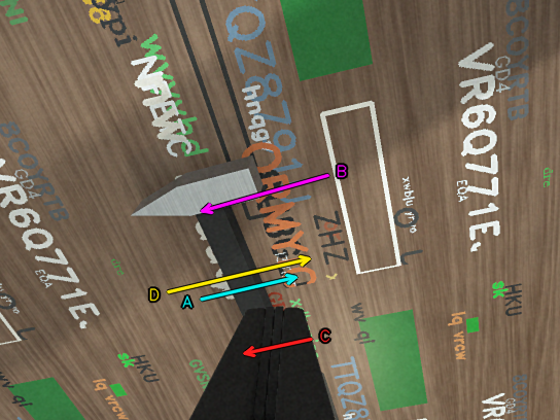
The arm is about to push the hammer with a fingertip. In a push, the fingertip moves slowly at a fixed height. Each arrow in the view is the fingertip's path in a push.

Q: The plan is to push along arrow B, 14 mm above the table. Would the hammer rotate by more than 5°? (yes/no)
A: no
